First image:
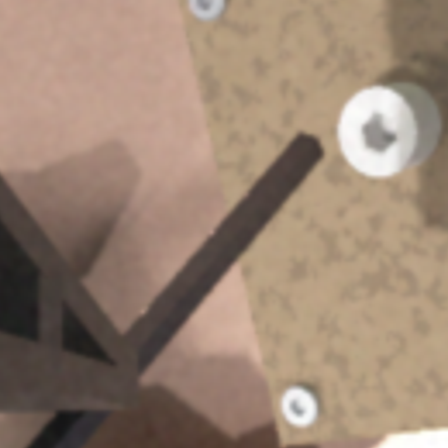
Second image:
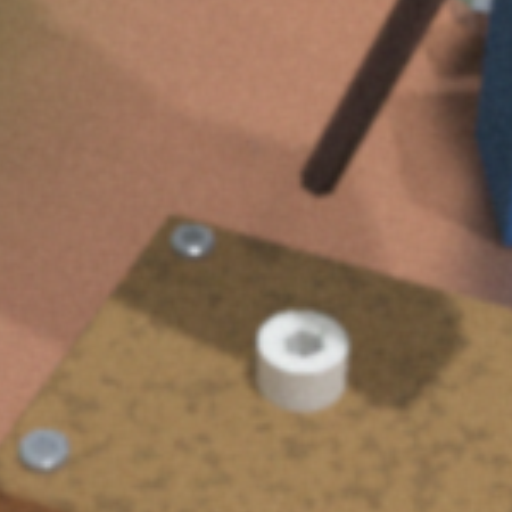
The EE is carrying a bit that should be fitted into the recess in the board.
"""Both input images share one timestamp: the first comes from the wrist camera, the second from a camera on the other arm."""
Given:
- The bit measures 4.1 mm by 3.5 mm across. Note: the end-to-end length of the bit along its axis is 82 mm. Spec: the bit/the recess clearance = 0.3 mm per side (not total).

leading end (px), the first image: (308, 147)
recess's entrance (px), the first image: (377, 132)
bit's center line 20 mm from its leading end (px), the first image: (218, 253)
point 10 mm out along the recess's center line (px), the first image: (331, 145)
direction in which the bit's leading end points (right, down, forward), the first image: [0.51, -0.64, 0.57]
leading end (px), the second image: (315, 185)
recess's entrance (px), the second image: (302, 341)
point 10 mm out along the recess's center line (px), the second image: (306, 271)
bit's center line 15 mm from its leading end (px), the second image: (371, 86)
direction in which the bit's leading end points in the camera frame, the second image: [-0.33, 0.65, 0.69]
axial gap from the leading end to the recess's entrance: 19.3 mm
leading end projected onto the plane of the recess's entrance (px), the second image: (308, 323)
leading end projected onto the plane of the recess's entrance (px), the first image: (399, 121)
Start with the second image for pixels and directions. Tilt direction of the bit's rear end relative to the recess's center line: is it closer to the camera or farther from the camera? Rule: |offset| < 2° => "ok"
closer
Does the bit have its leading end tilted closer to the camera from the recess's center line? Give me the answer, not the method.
no
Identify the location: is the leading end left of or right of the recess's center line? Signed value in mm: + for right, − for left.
0.5
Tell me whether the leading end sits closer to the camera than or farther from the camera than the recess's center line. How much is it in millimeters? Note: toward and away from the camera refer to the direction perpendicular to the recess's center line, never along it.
3.0 mm farther
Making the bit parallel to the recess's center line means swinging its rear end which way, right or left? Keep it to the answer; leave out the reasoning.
left
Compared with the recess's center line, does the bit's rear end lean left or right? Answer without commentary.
right
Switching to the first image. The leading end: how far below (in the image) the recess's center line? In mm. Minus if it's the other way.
-0.5
